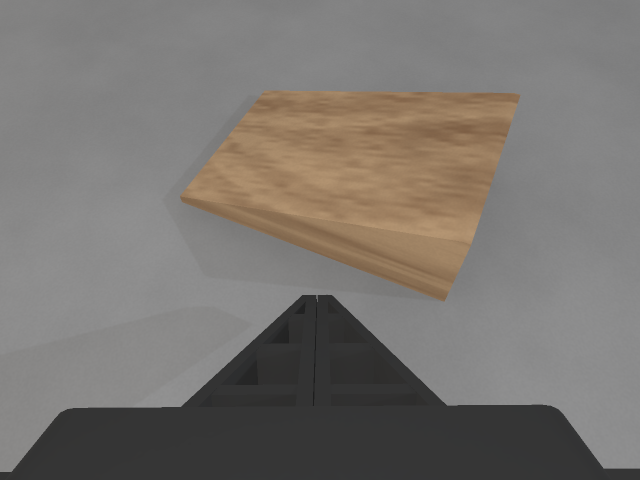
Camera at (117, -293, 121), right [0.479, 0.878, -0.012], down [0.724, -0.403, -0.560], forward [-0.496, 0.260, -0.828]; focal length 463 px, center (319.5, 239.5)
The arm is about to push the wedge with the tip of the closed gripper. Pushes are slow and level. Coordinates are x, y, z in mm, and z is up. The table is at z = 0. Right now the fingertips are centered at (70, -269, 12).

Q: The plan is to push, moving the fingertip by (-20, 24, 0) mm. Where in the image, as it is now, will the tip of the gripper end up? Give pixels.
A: (355, 216)

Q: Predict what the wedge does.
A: It slides along with almost no turn.

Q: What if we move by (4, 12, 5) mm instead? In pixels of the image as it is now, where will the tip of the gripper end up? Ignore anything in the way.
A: (367, 288)

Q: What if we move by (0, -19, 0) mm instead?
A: (250, 340)
